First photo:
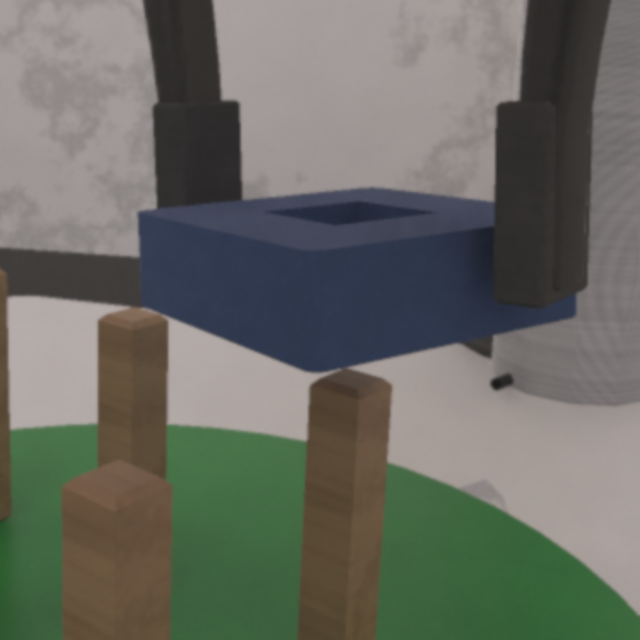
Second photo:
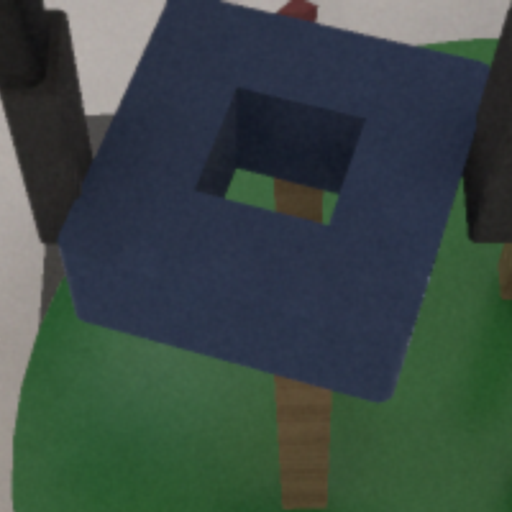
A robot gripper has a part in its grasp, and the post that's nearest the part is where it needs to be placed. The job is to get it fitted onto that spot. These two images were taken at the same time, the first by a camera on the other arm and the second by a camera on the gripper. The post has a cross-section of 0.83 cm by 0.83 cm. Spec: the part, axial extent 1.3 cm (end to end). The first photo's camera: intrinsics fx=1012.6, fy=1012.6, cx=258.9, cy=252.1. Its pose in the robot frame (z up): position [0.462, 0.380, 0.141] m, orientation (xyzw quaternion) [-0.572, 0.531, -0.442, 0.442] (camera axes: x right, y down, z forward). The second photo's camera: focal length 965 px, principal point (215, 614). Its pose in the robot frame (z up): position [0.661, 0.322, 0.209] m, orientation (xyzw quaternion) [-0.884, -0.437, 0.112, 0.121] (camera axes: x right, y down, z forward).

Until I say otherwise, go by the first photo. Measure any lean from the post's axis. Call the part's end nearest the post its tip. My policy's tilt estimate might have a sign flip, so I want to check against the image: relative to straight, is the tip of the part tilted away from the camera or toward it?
The tip is tilted toward the camera.

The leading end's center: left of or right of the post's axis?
Left

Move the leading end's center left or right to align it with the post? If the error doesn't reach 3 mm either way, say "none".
none

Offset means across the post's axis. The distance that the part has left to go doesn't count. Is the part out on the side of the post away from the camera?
No

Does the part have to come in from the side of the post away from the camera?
No

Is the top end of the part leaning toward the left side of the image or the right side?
Left side

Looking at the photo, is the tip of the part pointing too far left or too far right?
It's pointing too far right.

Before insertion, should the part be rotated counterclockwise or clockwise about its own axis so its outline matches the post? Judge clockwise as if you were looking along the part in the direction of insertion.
Counterclockwise

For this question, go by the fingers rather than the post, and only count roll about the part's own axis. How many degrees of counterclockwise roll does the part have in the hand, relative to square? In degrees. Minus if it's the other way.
-18

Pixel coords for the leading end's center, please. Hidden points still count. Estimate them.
(349, 310)

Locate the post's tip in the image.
(351, 378)

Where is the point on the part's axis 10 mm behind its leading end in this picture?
(348, 235)

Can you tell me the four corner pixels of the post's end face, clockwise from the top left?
(320, 378), (346, 367), (382, 378), (357, 389)

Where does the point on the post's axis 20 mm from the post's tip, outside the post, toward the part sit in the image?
(359, 238)

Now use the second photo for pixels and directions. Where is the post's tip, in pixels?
(302, 324)

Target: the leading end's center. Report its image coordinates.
(276, 231)

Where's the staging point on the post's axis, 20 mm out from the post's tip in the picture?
(301, 225)

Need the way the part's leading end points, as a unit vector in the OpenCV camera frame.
[0.02, 0.32, 0.95]

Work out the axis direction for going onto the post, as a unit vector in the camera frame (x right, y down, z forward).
[0.09, 0.31, 0.95]

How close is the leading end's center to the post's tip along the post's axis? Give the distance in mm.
11.7 mm

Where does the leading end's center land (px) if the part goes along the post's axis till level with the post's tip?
(279, 287)

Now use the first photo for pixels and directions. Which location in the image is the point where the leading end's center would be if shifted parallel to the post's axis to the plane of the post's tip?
(344, 395)

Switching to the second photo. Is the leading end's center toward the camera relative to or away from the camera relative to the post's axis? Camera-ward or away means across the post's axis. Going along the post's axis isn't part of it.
Away

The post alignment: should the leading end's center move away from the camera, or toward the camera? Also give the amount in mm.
Toward, 6.3 mm
